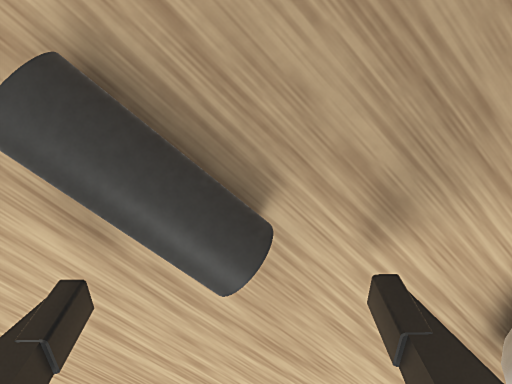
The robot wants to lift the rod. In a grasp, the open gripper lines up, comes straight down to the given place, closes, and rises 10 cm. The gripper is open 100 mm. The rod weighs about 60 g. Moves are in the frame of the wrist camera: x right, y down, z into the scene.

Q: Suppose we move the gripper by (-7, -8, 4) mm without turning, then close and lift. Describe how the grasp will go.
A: It slips out as the fingers close.
